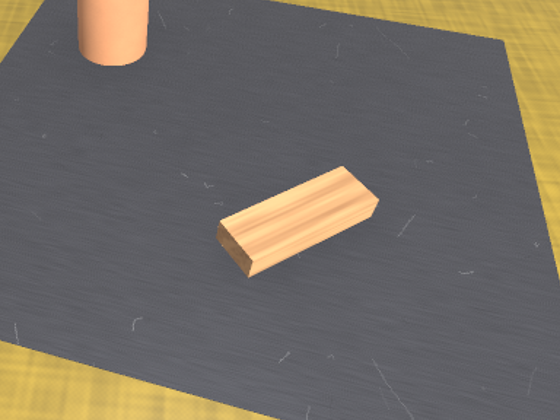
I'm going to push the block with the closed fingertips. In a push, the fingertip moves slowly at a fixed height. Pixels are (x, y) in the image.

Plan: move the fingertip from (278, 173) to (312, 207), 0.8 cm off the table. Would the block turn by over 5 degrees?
Yes.
